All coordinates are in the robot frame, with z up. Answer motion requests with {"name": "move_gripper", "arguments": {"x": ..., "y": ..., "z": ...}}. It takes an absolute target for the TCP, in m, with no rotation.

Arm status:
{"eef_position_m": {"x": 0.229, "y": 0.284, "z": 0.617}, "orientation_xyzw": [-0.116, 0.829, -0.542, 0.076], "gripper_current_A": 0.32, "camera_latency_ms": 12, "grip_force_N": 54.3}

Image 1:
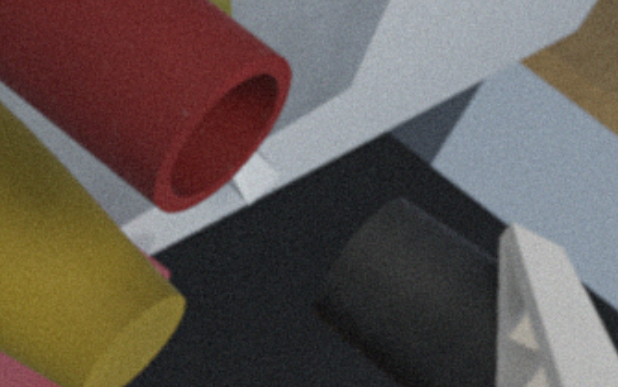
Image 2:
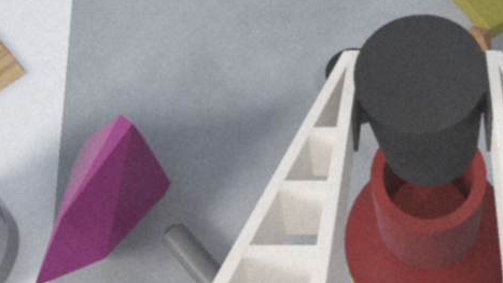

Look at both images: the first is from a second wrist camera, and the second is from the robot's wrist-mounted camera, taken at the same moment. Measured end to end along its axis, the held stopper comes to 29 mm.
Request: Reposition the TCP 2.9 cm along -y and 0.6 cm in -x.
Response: {"name": "move_gripper", "arguments": {"x": 0.223, "y": 0.255, "z": 0.617}}
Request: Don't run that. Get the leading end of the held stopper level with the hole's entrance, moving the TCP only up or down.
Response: {"name": "move_gripper", "arguments": {"x": 0.229, "y": 0.284, "z": 0.592}}
